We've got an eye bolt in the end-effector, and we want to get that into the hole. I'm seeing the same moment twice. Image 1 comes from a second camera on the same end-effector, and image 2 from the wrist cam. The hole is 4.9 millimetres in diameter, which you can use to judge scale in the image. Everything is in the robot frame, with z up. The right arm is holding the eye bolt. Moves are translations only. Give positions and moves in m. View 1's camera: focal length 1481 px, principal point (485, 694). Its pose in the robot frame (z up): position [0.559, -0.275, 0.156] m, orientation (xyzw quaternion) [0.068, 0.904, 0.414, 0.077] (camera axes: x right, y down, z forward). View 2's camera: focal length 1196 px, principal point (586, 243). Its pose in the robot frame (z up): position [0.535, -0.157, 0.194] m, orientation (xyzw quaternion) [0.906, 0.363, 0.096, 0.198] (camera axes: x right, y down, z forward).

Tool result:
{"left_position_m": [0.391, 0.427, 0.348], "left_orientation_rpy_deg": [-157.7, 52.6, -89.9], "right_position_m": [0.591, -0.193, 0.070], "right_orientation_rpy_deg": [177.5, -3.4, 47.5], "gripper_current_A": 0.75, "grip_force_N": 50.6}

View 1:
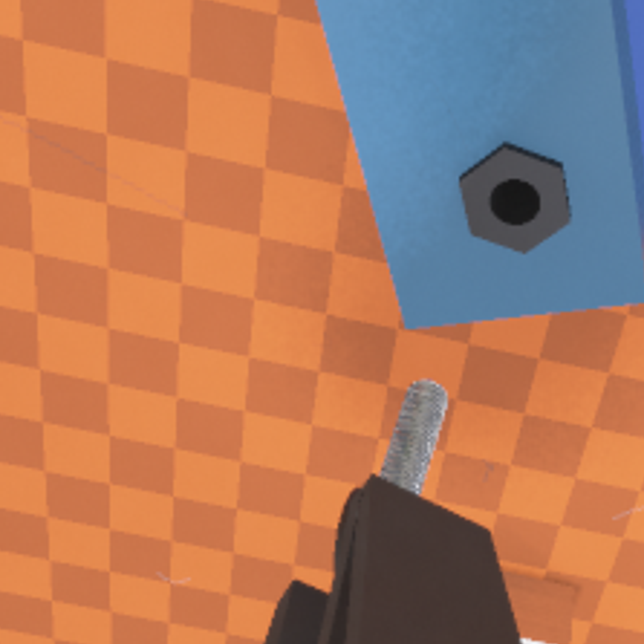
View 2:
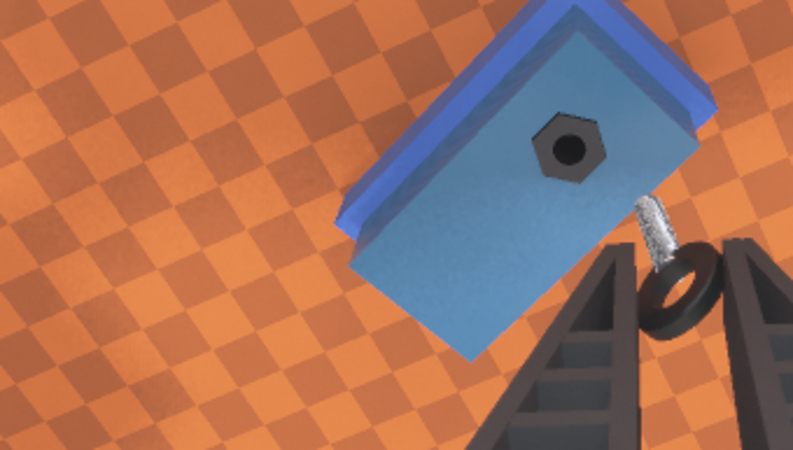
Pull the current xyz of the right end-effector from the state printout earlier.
[0.591, -0.193, 0.070]
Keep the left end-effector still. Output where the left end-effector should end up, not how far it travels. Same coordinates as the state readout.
[0.391, 0.427, 0.348]
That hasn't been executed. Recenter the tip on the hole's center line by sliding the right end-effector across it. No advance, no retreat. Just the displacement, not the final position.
[-0.008, -0.007, 0.000]
